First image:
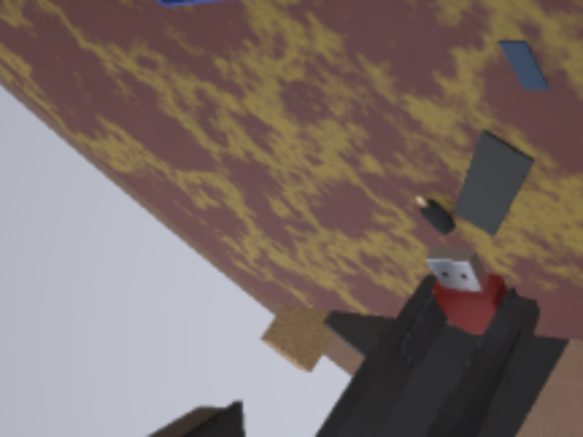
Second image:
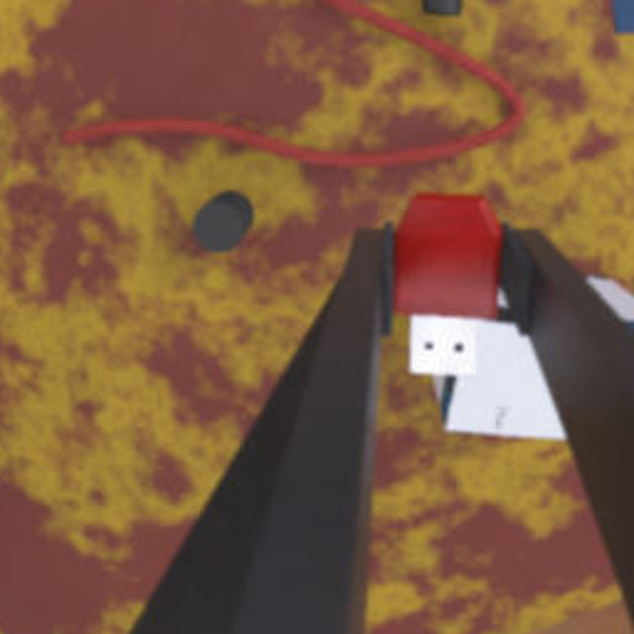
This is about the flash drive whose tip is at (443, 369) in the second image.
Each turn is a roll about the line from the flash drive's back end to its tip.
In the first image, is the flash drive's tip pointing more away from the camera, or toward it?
toward

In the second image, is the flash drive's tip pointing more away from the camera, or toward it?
away

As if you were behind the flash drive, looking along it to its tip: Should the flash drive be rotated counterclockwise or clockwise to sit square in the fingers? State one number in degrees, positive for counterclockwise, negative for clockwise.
+8
